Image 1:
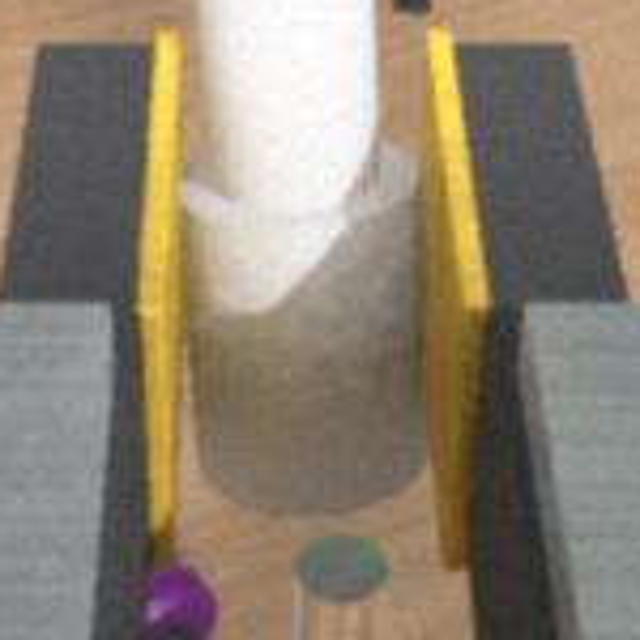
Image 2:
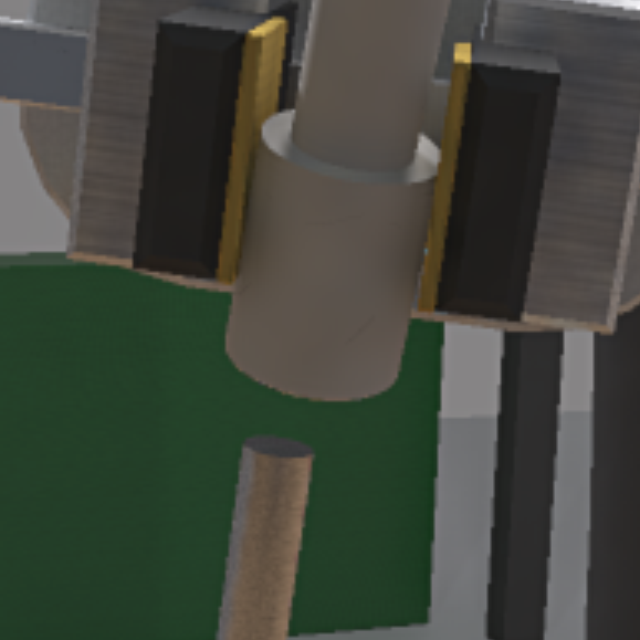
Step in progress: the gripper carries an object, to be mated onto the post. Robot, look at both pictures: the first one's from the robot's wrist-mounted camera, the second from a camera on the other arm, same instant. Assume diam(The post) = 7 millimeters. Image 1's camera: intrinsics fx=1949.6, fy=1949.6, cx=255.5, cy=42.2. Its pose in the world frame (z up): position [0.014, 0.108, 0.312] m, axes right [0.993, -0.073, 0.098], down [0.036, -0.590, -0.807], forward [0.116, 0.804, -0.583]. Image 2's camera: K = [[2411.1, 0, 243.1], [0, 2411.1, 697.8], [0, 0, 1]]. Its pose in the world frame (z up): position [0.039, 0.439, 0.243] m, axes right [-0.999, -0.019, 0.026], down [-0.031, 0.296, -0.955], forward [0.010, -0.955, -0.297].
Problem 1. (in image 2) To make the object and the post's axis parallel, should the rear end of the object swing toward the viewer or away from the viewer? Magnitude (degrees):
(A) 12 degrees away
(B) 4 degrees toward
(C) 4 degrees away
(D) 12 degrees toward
A
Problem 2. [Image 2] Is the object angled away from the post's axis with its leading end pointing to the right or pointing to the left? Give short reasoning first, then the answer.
Leading end at x=311, y=359
30 mm back along its center line: x=368, y=63
If it were straight, that would be at x=356, y=44
The difference has a component of 14.5 px to the right
At about 10.95 px/mm, that's 14.5 / 10.95 = 1.3 mm
Its rear end leans asin(1.3 / 30) = 2° that way, so its leading end points to the left
Final answer: left
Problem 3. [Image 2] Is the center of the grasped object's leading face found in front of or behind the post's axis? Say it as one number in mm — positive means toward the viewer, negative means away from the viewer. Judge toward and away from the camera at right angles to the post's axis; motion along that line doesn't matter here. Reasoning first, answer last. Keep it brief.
Image 2: leading end at x=311, y=359, post at x=278, y=446
Image 1: leading end at x=313, y=455, post at x=341, y=568
Let g be the gap along the axis, d the offset away from image 2's camera, and s the offset to the right in image 2
s ≈ 2.0 mm
In image 2 it looks 8.8 mm out along the axis: 0.96 g + 0.28 d = 8.8
In image 1 it looks 8.0 mm out along the axis: 0.69 g - 0.72 d - 0.07 s = 8.0
Solving: g = 9.7 mm, d = -2.0 mm
Final answer: 2.0
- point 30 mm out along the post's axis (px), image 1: x=345, y=249
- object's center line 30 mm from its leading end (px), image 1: x=288, y=70
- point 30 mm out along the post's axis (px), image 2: x=321, y=143
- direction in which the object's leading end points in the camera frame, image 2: [-0.16, 0.81, 0.57]
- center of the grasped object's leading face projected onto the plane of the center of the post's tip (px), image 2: x=297, y=455
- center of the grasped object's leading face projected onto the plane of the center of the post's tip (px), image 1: x=313, y=550
